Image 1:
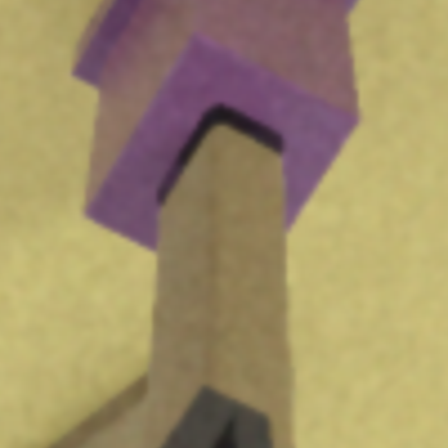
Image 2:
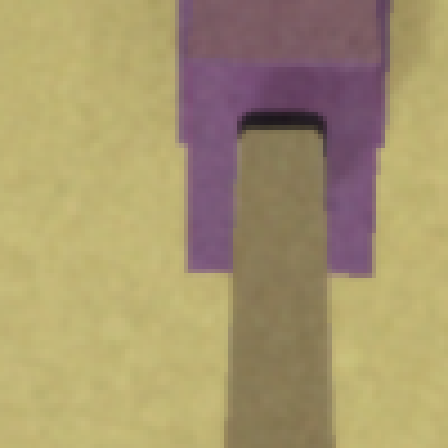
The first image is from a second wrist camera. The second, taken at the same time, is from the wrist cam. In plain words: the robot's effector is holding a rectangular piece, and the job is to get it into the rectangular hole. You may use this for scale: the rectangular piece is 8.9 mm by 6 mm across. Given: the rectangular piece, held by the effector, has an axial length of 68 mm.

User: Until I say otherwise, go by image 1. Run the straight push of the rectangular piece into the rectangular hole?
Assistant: Yes. It's lined up and straight, so slide it straight in.

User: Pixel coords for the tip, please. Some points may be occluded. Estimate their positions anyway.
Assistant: (221, 187)

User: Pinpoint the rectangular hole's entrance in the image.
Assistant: (220, 170)

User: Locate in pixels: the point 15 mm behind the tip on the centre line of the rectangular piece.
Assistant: (219, 277)

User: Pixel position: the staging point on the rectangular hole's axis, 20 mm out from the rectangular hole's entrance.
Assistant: (219, 292)

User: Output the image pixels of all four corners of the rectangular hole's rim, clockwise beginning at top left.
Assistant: (213, 97), (292, 139), (226, 242), (149, 201)

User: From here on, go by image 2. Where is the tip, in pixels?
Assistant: (279, 185)

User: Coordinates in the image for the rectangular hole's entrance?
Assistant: (281, 172)

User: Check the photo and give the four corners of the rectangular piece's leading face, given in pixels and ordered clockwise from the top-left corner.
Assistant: (245, 132), (316, 134), (313, 236), (244, 235)

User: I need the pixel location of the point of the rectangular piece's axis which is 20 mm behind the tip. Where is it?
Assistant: (279, 305)

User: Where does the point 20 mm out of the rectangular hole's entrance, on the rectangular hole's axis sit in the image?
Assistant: (280, 288)

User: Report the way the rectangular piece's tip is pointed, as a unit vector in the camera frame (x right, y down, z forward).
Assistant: [0.03, -0.42, 0.91]

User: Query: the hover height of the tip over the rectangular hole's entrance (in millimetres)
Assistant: 3

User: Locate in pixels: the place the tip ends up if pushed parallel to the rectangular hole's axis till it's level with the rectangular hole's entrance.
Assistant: (280, 171)

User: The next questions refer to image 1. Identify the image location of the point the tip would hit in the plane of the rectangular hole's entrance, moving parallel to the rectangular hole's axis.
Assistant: (221, 172)

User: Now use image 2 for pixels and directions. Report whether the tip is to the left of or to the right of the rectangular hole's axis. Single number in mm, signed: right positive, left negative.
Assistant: 0
